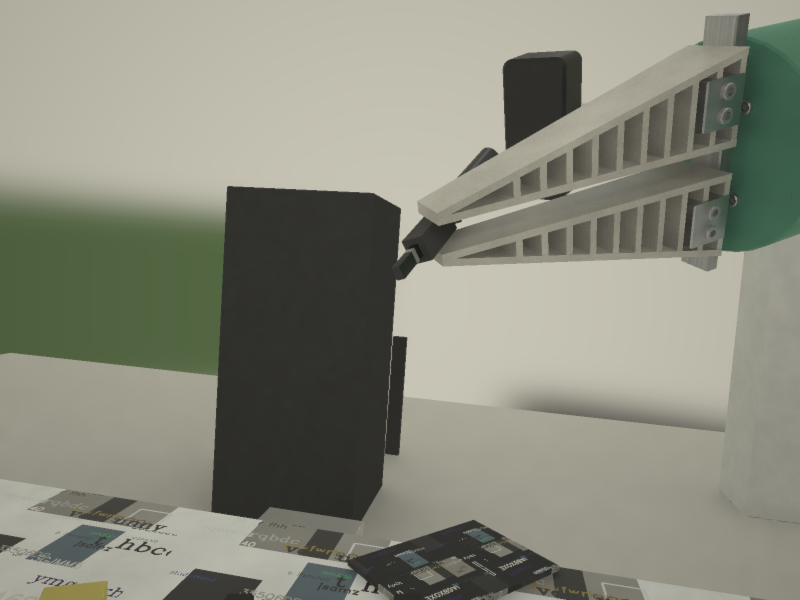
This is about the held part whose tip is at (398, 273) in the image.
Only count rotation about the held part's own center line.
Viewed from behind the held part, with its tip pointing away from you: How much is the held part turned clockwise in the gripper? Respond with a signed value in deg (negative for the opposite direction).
18
